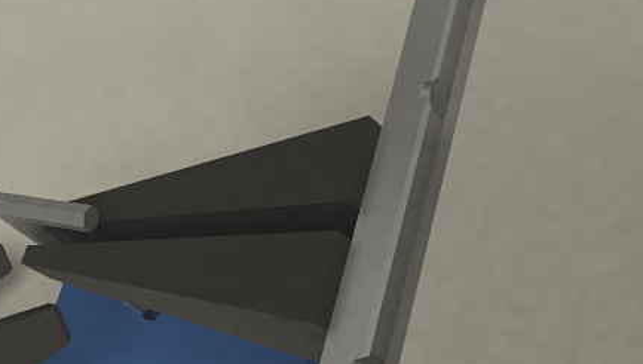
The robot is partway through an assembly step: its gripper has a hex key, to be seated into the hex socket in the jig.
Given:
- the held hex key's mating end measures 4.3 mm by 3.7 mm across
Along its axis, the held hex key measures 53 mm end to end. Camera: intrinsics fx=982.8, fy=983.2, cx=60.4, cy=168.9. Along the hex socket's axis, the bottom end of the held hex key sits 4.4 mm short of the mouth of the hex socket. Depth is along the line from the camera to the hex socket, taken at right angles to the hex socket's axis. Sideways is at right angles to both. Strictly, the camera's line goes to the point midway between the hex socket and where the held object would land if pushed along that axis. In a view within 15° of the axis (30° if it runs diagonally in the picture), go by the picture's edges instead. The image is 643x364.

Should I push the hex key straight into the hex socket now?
Yes. It's lined up and straight, so slide it straight in.
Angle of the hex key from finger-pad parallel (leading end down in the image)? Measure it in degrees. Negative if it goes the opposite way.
0
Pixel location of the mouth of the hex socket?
(151, 310)
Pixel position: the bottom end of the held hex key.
(142, 304)
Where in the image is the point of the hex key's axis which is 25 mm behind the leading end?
(80, 260)
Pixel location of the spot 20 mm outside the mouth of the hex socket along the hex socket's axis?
(104, 277)
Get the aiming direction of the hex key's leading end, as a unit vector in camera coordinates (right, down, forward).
[0.51, 0.43, 0.75]
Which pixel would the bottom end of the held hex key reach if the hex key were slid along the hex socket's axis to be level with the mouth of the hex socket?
(152, 311)
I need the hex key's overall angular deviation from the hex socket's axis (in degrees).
0
